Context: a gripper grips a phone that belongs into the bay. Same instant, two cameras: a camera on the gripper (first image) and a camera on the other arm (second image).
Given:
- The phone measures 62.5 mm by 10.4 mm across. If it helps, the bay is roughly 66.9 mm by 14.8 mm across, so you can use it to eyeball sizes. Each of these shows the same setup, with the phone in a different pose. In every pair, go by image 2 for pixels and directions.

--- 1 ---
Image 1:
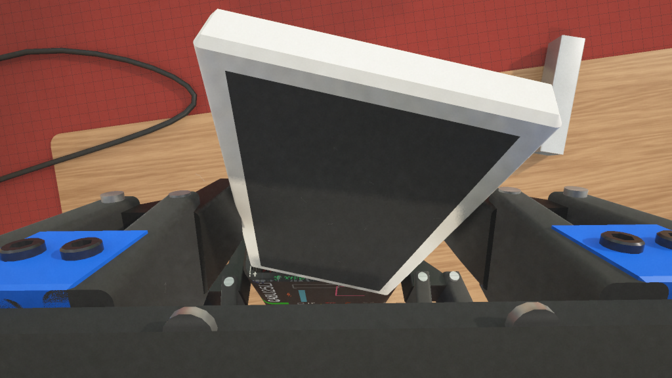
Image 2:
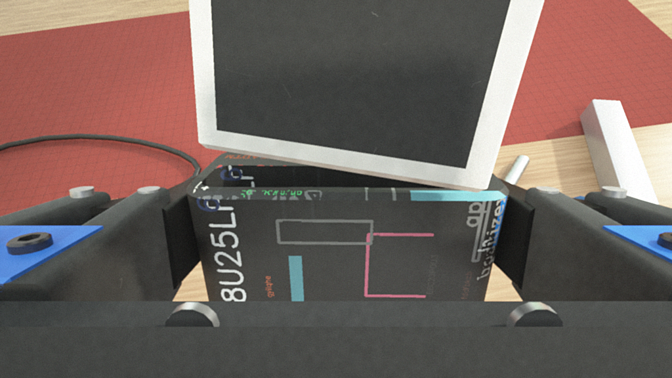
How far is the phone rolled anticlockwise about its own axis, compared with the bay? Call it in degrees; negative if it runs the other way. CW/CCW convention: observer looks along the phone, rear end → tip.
-11

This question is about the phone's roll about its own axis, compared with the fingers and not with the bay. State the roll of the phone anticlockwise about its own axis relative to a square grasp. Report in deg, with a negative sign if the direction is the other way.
-11

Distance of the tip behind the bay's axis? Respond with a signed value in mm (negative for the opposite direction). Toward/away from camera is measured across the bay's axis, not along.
-8.7

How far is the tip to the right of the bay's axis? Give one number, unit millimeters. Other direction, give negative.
-0.3

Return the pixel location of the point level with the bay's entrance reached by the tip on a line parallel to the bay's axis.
(336, 189)

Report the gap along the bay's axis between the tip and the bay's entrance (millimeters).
6.4 mm

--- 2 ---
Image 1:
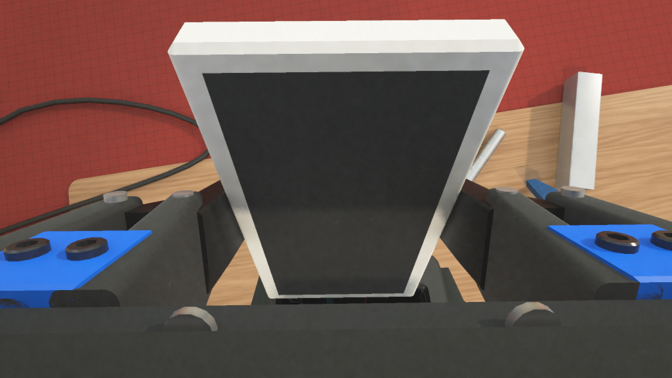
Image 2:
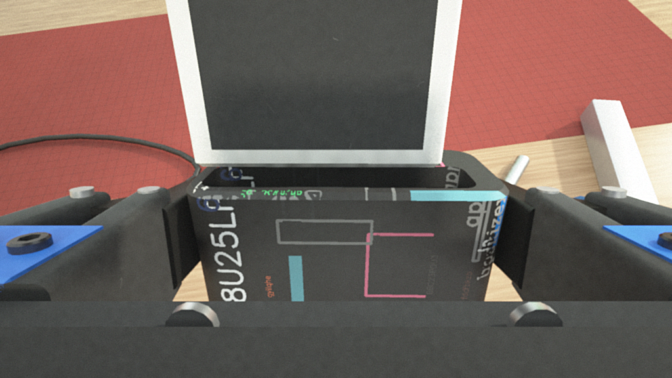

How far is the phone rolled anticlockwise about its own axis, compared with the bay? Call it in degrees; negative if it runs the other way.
0

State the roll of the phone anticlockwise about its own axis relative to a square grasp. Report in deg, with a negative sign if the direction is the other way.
0

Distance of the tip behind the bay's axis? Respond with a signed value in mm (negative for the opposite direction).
5.1

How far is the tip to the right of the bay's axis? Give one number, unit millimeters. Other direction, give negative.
-5.0

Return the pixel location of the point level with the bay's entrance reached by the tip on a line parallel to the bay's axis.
(318, 169)

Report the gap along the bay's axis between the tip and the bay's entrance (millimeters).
2.0 mm
